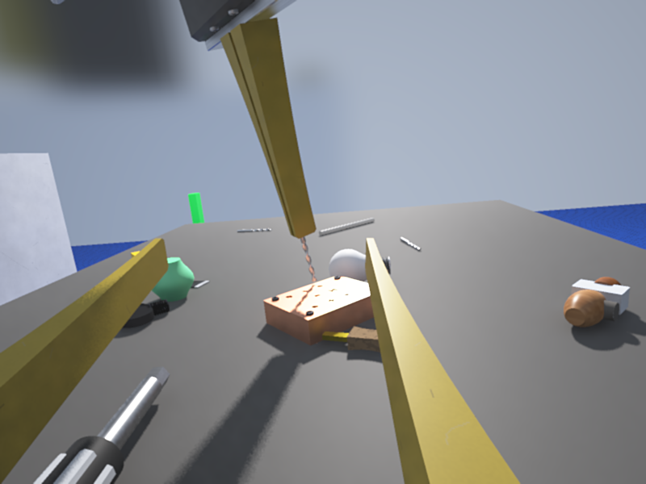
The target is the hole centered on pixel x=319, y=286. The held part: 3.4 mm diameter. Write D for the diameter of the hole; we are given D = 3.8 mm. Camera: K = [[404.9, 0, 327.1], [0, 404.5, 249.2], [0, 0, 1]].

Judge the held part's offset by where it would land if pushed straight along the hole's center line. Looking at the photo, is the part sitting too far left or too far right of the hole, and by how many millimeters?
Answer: Too far left, 3 mm

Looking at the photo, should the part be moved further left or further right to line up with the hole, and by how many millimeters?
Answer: Further right, 3 mm

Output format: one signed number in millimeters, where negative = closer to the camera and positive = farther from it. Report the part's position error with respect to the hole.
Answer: 6

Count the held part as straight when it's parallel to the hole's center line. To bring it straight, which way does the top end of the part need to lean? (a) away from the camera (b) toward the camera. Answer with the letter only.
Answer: a

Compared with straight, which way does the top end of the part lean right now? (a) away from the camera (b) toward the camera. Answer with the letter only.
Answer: b

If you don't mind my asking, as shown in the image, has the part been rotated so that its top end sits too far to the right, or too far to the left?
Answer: Its top end sits 9° too far to the left.

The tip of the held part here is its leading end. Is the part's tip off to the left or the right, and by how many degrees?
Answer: The right, 9°

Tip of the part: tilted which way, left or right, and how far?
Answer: 9° to the right
